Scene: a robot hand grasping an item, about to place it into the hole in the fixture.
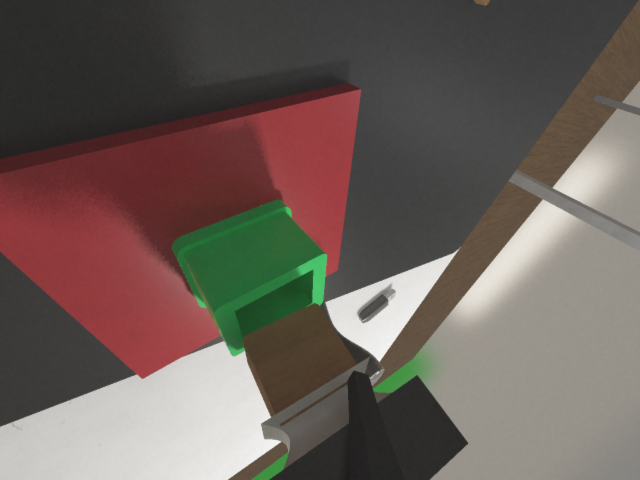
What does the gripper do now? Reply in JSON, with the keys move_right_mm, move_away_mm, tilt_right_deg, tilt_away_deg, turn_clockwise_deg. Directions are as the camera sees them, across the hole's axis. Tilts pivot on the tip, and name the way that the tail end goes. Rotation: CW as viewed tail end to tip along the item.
{"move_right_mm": 4.4, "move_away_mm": -7.3, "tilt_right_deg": 5, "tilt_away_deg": -2, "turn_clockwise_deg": -2}
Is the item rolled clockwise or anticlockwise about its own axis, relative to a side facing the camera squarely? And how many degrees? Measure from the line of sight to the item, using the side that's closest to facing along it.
Clockwise, 12 degrees
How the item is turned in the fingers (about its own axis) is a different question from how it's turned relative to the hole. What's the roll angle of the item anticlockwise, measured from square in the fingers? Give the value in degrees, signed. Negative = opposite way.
25
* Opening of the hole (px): (278, 306)
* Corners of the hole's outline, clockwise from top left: (234, 311), (313, 269), (312, 303), (244, 342)
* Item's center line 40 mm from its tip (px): (339, 441)
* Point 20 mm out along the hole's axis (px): (309, 350)
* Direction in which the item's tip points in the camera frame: [-0.52, -0.68, 0.52]
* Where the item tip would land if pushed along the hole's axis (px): (274, 321)
